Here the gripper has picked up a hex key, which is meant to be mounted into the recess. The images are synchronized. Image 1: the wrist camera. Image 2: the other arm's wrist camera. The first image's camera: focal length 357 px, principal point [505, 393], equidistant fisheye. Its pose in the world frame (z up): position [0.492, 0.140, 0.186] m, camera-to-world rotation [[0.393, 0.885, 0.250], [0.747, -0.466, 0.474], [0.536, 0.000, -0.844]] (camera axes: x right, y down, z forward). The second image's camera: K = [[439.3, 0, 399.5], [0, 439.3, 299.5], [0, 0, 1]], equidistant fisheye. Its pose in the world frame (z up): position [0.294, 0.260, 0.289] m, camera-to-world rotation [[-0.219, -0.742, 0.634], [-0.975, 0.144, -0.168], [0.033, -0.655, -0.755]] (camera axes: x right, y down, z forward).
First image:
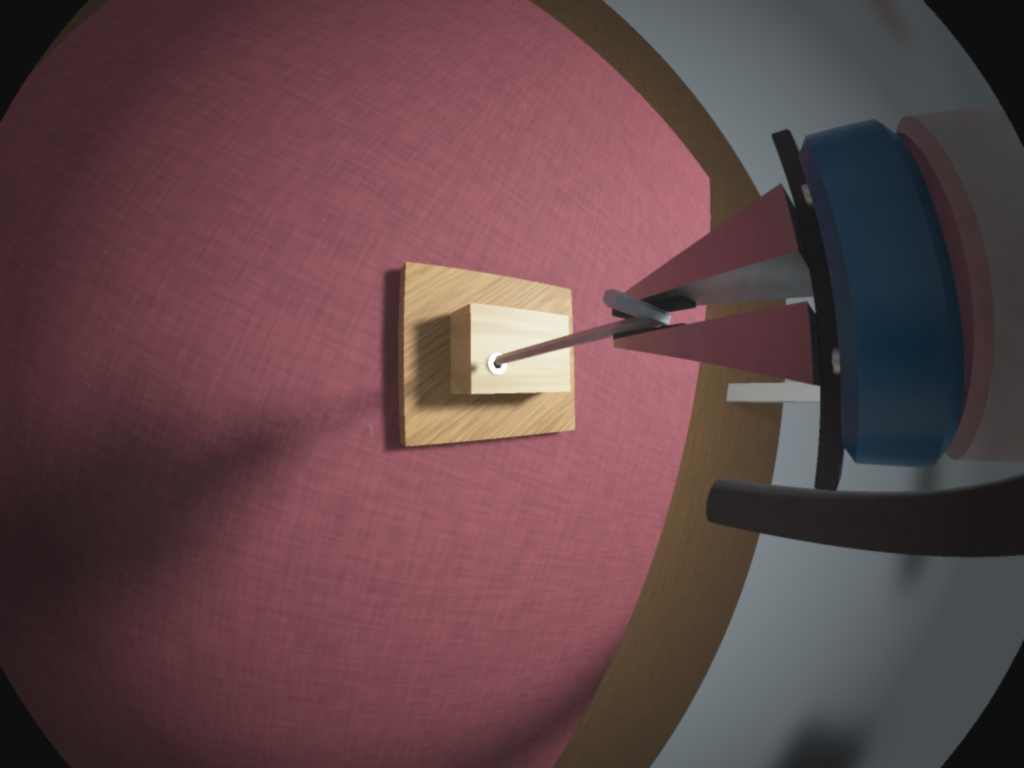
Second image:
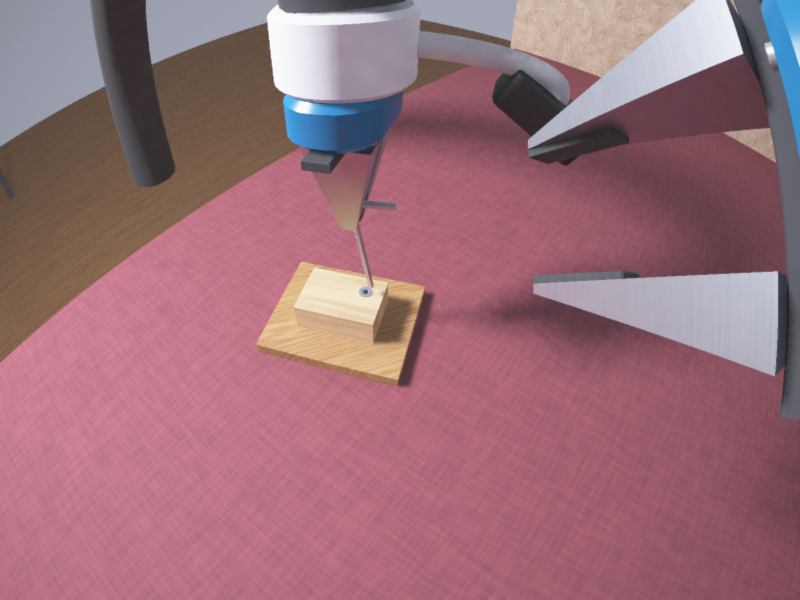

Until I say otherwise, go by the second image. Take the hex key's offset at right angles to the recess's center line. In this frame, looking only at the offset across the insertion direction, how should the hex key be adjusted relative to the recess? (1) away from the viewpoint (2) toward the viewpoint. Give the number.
1

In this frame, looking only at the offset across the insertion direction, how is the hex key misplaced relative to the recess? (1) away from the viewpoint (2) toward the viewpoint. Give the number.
2

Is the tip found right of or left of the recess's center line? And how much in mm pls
4.4 mm right

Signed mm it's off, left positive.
-4.4 mm

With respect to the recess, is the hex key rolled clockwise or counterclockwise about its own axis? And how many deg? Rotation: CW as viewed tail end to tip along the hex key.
Hard to tell from this view: probably between 12 degrees clockwise and 16 degrees counterclockwise. I'd look again from closer, or from another side.

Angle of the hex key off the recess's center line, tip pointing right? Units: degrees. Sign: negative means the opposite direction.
8

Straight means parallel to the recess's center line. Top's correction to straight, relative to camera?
3° away from the camera.

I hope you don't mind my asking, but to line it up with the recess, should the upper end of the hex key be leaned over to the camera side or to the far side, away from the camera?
Far side
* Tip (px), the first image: [498, 360]
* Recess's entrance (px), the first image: [497, 363]
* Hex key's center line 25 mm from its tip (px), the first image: [535, 350]
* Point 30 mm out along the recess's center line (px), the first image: [534, 358]
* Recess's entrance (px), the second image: [365, 291]
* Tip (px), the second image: [371, 286]
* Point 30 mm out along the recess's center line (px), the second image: [364, 263]
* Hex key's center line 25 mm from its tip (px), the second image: [365, 264]
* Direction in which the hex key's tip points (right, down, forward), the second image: [0.11, 0.60, 0.79]
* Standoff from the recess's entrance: 8.2 mm
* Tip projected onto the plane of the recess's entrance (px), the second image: [371, 293]
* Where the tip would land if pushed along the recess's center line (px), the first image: [489, 361]
